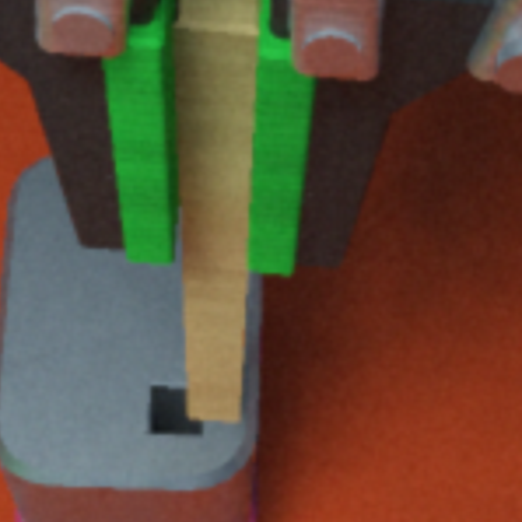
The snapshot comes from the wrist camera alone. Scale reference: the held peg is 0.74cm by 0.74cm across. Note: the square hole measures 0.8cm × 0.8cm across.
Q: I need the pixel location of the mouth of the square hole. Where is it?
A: (175, 409)
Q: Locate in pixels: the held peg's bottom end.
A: (215, 398)
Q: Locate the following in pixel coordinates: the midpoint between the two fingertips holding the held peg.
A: (217, 177)
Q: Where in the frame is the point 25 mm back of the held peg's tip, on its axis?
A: (216, 315)
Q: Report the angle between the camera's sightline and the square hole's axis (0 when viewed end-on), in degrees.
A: 25
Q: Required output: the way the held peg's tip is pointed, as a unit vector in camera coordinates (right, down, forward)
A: [-0.07, 0.31, 0.95]
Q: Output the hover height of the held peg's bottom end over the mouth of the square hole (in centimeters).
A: 0.91
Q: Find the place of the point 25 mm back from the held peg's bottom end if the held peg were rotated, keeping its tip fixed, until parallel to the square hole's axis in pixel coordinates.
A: (216, 315)
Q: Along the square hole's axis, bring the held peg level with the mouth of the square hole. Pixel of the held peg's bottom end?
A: (215, 424)
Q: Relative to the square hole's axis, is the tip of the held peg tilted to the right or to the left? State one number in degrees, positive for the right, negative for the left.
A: 0
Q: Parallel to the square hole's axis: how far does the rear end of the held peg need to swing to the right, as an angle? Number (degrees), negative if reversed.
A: 0
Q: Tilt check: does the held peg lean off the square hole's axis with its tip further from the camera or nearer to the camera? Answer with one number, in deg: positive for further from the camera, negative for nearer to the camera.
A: 0
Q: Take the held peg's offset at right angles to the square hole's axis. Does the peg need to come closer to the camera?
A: No.
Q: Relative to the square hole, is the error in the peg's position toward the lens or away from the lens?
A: Toward the lens
